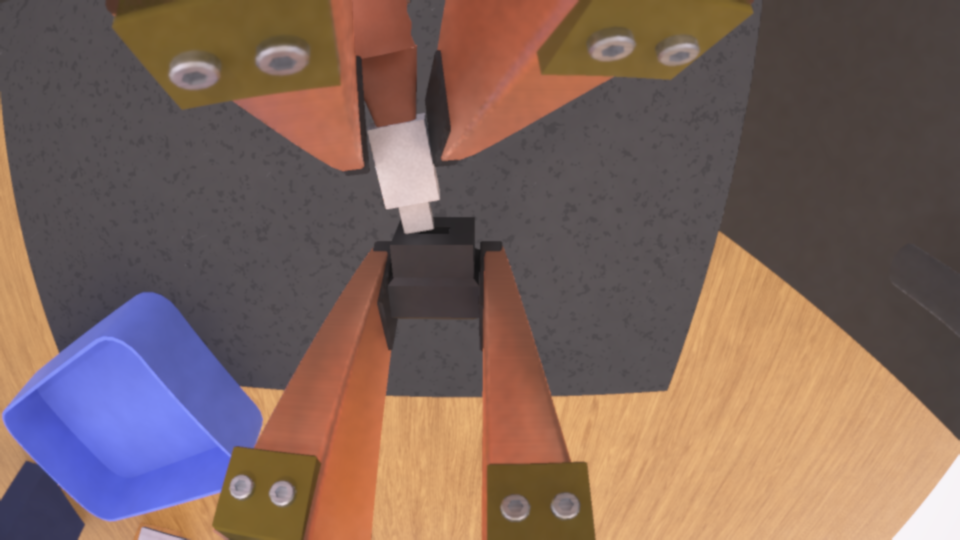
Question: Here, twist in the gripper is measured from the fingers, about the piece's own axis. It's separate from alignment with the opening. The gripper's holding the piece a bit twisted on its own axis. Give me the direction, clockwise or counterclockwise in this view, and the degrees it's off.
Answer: Clockwise, 9°
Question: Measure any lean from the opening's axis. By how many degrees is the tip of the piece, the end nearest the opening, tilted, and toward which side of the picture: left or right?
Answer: 8° to the right
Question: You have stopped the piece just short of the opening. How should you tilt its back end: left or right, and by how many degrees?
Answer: Right, 8°
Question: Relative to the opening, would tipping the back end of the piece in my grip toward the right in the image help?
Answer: Yes
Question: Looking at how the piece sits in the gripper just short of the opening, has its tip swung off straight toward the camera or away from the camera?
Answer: Its tip has swung 2° away from the camera.
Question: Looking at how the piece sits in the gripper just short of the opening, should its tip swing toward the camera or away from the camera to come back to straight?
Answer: Its tip should swing 2° toward the camera.
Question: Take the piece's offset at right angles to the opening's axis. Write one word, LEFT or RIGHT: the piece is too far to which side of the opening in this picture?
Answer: LEFT
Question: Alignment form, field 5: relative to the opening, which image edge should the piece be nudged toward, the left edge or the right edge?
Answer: Right edge
